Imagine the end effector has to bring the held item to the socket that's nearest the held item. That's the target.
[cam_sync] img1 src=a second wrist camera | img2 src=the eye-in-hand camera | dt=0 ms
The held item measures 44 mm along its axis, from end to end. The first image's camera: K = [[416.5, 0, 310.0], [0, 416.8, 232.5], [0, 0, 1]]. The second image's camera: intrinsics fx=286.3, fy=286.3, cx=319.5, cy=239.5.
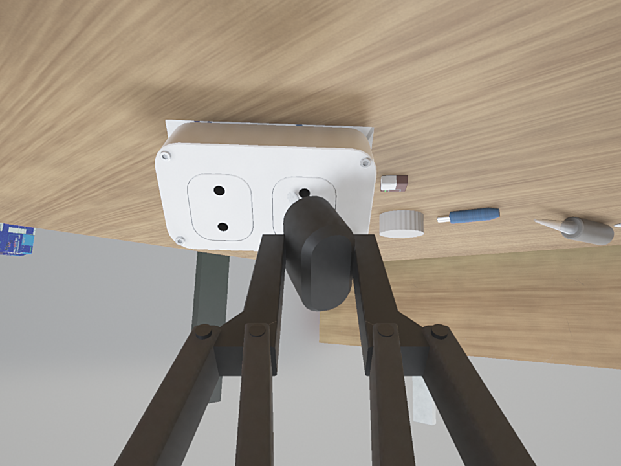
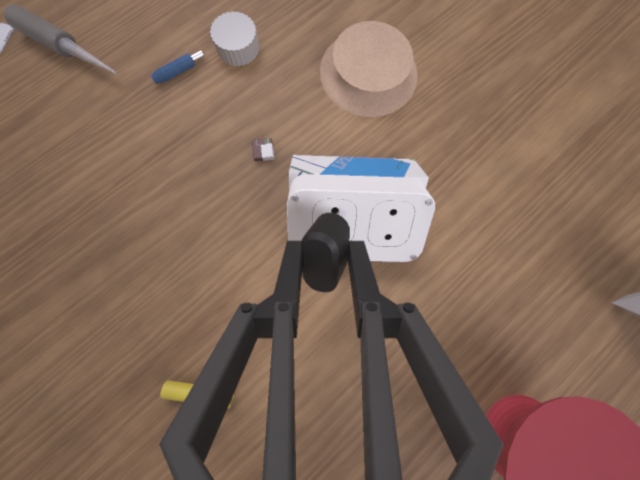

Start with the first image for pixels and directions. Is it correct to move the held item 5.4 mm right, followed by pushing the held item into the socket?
No. Tilt the held item's tail end 21° left, pivoting on its tip. Twist it 2° clockwise, as seen from its tail end. Then make that move, and guide it straight in.
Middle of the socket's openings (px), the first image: [303, 211]
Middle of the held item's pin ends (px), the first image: [291, 214]
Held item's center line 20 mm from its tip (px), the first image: [307, 238]
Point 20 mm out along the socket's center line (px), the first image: [303, 237]
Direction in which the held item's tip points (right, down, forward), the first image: [-0.35, -0.53, 0.77]
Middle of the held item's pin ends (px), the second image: [342, 225]
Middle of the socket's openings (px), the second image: [334, 223]
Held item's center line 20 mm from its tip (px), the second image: [332, 242]
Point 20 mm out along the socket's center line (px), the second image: [335, 240]
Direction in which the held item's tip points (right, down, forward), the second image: [0.35, -0.53, 0.77]
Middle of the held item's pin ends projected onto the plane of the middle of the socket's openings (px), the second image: [342, 223]
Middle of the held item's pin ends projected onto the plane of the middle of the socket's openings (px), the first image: [291, 211]

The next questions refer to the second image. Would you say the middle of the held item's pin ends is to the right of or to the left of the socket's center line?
Right

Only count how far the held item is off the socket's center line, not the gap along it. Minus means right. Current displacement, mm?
-5.3 mm

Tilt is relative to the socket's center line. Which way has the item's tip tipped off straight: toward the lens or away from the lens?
Away from the lens, by 3°.

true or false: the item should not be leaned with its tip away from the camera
true
